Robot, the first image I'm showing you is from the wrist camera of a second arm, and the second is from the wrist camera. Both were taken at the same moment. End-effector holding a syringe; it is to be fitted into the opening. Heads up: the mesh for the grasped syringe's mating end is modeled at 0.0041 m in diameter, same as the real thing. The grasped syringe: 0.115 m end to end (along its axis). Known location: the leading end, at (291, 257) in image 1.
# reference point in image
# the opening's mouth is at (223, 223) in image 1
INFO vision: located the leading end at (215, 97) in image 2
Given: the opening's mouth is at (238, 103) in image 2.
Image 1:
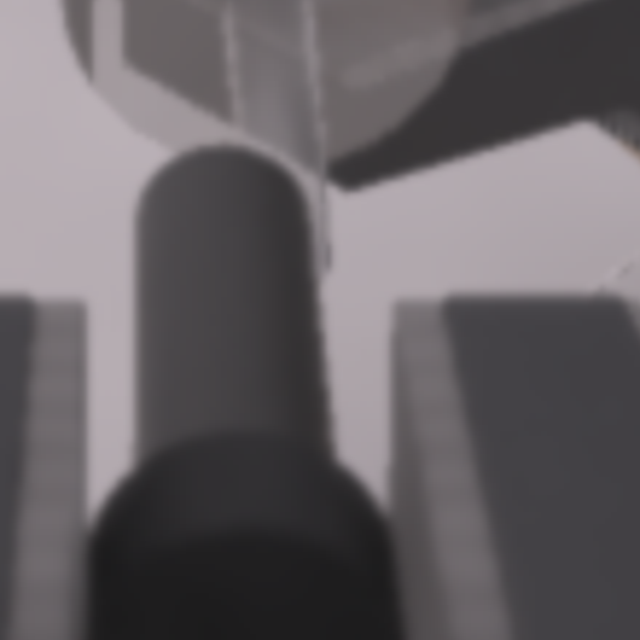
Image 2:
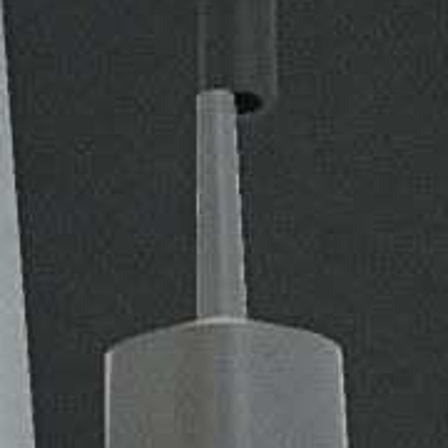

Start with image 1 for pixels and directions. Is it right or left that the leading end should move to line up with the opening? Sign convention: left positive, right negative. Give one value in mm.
+2.5
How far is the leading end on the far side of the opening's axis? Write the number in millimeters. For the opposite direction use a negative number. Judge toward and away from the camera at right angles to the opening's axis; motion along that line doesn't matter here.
+2.2
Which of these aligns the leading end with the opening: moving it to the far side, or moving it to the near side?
near side
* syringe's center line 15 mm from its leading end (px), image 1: (274, 79)
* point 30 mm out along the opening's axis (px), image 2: (241, 429)
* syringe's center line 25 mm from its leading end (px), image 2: (223, 372)
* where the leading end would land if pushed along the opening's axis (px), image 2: (215, 89)
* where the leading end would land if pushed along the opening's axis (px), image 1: (292, 268)
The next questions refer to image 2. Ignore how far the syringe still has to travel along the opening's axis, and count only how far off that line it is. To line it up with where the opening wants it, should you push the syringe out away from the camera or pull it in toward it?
Push out
